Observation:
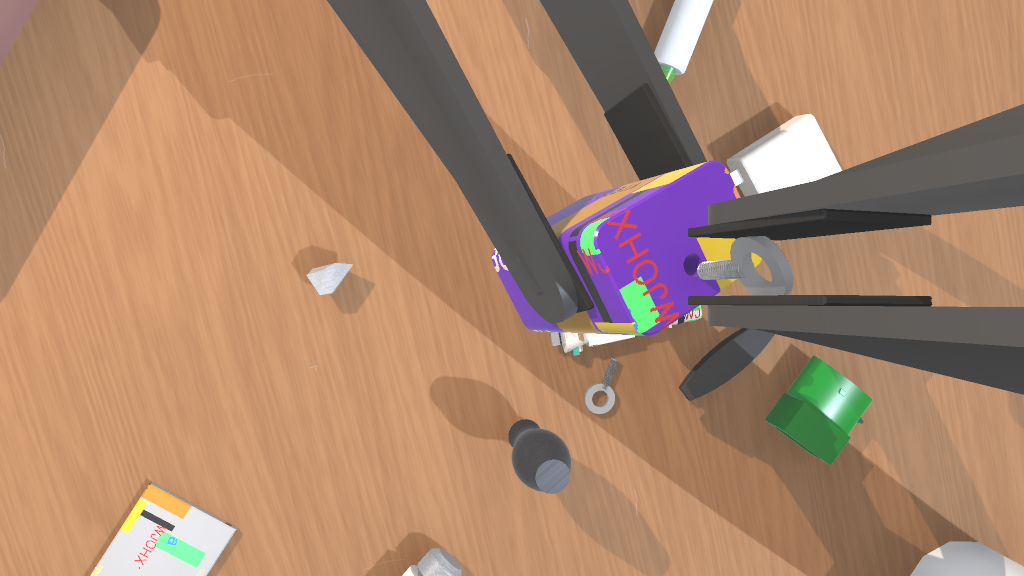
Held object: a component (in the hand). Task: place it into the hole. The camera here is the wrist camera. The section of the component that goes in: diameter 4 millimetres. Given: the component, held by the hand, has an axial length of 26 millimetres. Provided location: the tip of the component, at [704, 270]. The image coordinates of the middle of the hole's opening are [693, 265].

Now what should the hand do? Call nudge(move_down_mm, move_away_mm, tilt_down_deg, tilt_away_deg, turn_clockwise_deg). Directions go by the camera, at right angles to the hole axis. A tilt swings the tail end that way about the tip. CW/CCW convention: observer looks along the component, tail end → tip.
nudge(-1.3, -2.5, -1, 2, 0)
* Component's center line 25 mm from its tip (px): [781, 266]
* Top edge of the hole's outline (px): [692, 254]
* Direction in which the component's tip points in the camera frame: [-0.35, 0.02, 0.94]
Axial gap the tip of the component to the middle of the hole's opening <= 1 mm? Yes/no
Yes
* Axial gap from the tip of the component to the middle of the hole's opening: 0.2 mm
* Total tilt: 2°
